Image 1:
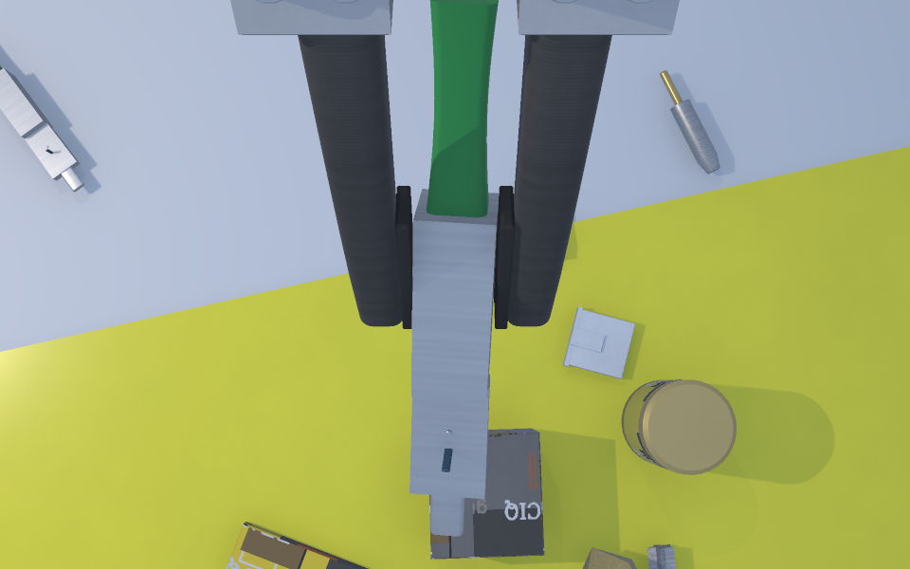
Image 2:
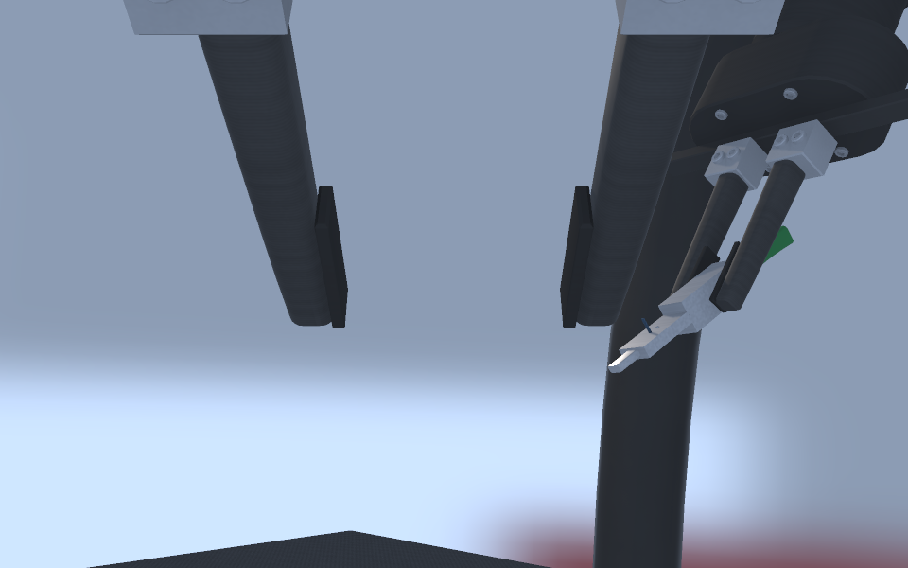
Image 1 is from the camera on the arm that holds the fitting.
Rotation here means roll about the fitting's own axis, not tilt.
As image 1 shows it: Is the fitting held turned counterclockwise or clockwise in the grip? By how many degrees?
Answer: Clockwise, 5 deg

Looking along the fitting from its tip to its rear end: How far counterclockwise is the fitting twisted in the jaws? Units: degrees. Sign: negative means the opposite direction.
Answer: 5

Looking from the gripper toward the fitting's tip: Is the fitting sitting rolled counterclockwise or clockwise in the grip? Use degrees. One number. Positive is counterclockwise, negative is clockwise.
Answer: -5
